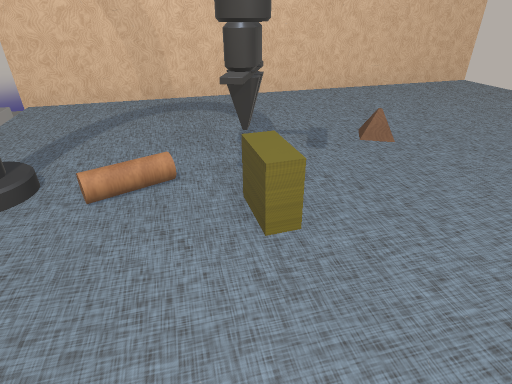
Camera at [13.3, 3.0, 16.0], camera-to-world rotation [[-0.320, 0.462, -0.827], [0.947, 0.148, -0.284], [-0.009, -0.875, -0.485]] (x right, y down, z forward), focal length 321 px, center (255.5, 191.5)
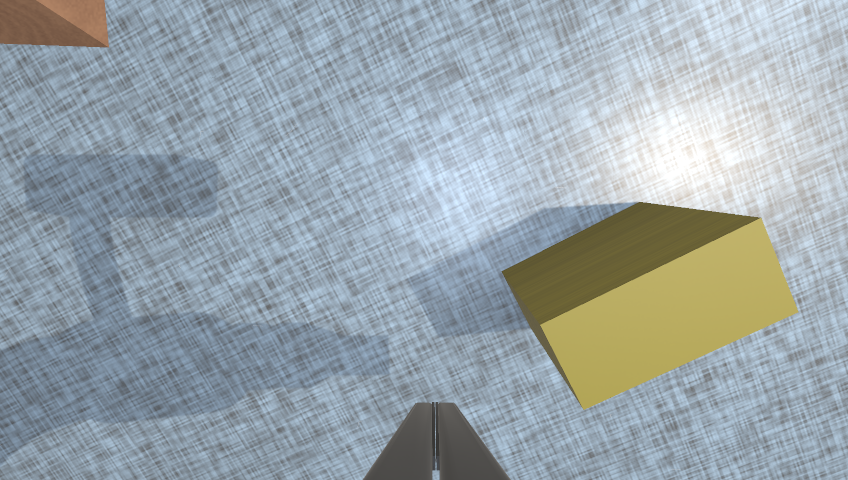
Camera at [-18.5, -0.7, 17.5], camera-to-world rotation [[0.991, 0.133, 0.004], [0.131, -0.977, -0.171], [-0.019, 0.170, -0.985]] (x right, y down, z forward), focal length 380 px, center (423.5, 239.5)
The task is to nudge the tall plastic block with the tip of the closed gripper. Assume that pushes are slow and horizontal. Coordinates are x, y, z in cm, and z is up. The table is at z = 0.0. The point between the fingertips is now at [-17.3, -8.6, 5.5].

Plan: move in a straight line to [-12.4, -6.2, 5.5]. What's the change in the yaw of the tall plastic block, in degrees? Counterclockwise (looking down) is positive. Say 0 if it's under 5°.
10
